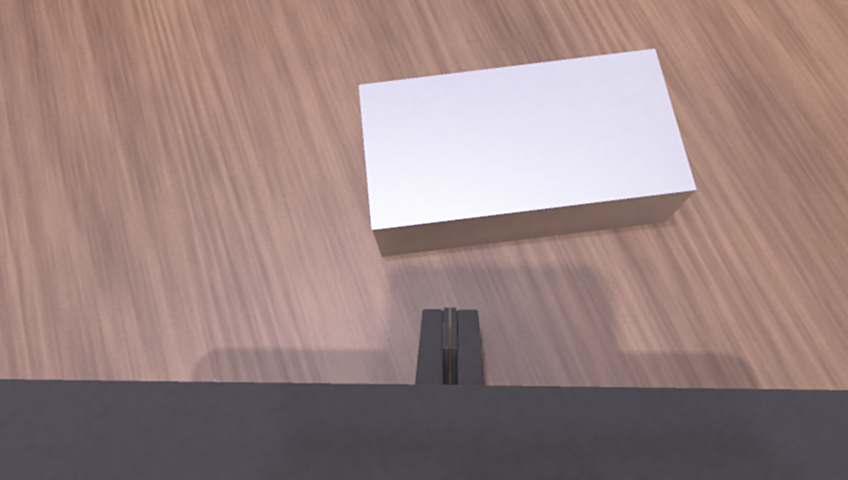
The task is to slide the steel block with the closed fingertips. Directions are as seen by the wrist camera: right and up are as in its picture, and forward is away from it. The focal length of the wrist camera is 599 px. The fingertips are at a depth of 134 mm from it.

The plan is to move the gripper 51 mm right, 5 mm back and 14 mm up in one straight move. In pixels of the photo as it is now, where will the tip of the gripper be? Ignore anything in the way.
(688, 268)

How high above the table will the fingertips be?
19 mm

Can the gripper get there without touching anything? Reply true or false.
true
